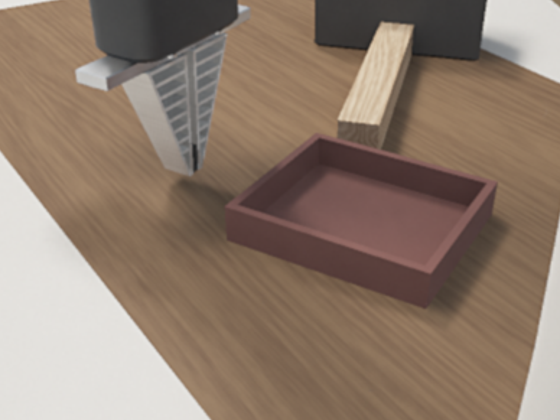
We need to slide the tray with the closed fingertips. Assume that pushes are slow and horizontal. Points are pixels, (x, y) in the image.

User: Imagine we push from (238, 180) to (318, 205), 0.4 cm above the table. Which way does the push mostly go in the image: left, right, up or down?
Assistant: right

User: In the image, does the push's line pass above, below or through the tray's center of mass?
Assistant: Through it

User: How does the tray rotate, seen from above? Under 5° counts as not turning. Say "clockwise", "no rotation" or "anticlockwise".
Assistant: no rotation
